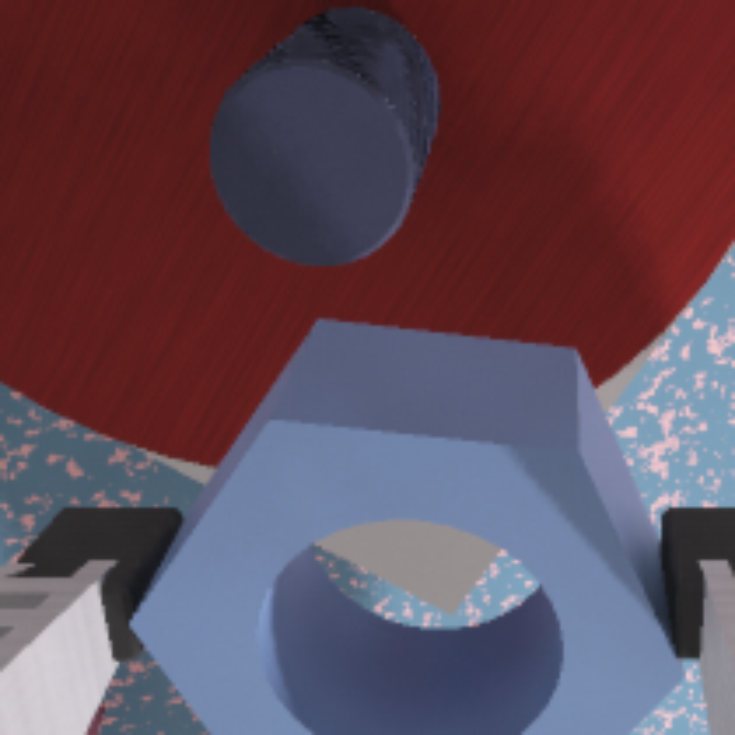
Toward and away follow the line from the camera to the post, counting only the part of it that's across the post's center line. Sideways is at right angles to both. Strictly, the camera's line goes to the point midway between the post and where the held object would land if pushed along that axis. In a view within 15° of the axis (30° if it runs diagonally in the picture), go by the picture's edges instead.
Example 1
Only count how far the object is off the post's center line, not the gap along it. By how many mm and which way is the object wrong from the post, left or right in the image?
23 mm right

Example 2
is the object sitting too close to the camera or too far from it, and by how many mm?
too far from the camera, 16 mm

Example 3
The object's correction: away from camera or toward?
Toward the camera.

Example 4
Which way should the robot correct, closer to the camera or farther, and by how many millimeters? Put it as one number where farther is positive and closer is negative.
-16 mm
